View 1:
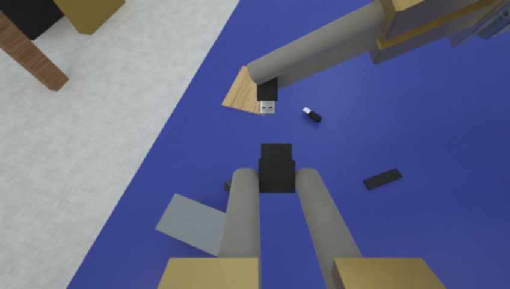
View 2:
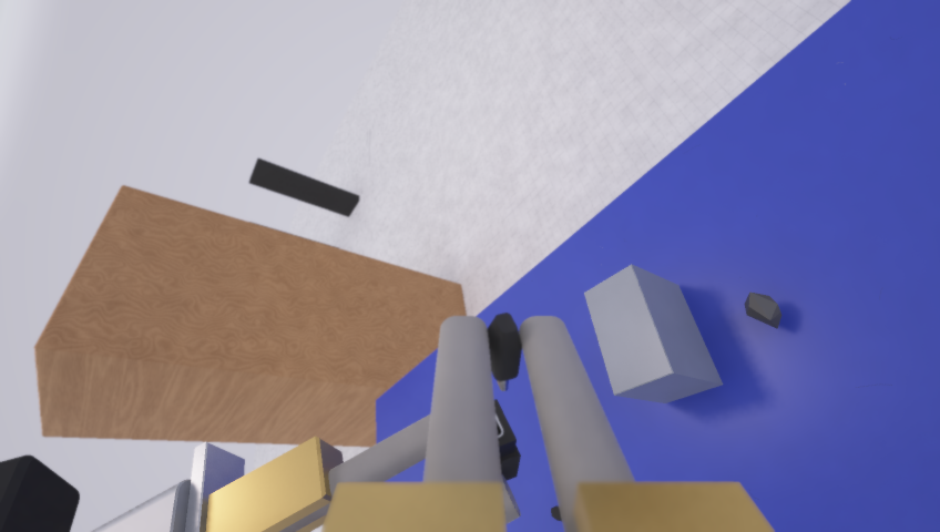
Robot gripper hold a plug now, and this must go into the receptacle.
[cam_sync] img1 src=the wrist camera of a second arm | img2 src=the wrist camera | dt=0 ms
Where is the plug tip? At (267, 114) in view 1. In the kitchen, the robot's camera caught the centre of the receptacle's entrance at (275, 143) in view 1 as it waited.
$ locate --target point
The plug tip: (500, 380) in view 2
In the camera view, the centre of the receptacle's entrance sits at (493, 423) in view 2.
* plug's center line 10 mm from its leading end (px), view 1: (267, 94)
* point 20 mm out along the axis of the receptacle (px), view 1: (276, 104)
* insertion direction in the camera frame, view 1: [0.00, 1.00, 0.03]
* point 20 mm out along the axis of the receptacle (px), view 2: (496, 386)
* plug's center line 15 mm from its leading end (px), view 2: (503, 348)
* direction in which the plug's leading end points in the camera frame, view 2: [-0.01, 0.77, 0.64]
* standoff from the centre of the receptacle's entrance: 15.5 mm
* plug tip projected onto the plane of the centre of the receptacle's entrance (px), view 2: (497, 408)
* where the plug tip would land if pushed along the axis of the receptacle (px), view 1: (267, 143)

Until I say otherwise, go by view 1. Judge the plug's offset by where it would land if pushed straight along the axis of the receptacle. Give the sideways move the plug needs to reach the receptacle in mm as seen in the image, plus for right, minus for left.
+4.5 mm

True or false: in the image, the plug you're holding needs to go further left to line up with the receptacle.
False

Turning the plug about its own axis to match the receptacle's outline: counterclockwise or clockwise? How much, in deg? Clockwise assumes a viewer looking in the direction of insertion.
counterclockwise, 4°

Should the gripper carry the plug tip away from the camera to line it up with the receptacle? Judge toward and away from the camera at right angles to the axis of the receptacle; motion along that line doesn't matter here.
no

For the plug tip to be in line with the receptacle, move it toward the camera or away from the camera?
toward

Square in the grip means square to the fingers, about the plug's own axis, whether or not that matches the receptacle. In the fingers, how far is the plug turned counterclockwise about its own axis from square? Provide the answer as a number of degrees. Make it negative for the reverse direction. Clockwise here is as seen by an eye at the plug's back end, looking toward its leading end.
17

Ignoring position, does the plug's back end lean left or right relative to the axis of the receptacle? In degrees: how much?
0°
